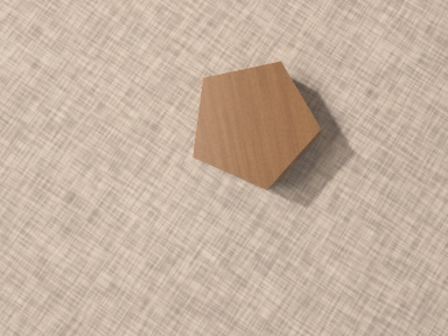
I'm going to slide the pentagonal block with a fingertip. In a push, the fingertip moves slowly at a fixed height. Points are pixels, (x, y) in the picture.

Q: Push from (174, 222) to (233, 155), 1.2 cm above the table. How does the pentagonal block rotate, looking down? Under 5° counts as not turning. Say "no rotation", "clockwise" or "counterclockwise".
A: no rotation
